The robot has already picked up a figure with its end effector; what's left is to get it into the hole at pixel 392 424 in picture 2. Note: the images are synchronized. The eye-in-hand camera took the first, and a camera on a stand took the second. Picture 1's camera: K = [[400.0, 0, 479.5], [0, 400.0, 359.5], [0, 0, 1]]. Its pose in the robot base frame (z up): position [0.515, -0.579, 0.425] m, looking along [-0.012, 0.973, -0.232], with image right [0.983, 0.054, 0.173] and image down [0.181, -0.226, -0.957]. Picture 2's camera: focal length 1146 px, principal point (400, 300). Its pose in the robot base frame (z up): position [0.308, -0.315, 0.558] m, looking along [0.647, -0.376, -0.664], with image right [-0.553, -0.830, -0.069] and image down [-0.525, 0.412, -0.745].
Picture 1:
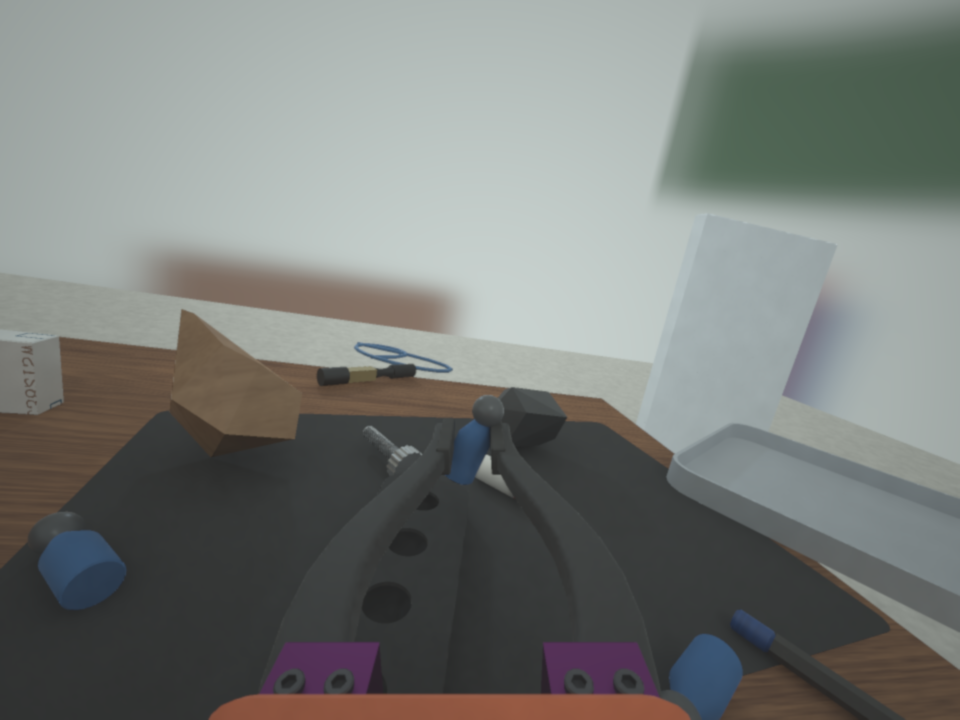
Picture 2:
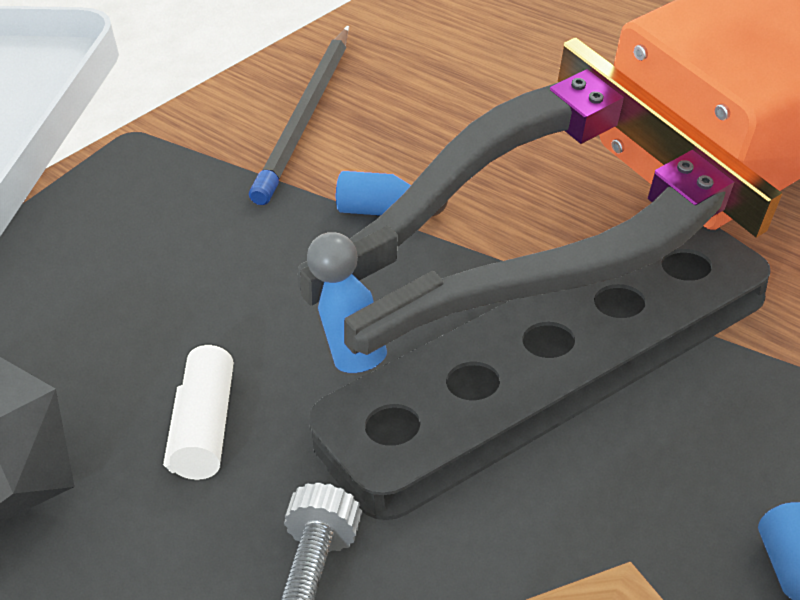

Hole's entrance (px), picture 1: (421, 499)
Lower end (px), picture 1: (457, 474)
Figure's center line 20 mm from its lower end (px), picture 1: (475, 436)
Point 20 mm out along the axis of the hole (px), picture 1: (428, 459)
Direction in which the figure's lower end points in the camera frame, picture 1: [-0.41, 0.89, 0.21]
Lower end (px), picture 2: (361, 358)
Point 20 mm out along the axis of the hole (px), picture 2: (387, 374)
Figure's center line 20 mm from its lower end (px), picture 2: (343, 297)
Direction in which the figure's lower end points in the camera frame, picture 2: [0.22, 0.84, 0.49]
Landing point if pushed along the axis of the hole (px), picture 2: (366, 396)
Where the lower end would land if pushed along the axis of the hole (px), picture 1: (451, 505)
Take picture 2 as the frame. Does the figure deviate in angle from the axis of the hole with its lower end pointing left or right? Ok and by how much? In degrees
Right, 8°
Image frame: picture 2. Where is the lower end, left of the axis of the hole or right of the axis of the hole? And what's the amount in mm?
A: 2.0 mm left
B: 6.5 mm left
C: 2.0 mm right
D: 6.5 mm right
B
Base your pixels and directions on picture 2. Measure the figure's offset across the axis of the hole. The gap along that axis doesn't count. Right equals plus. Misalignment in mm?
-6.5 mm
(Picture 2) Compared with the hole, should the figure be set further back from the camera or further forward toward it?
Further forward
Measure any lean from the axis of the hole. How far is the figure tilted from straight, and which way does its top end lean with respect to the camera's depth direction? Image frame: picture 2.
12 degrees, top end away from the camera
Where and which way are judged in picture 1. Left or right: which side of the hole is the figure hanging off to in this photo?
right
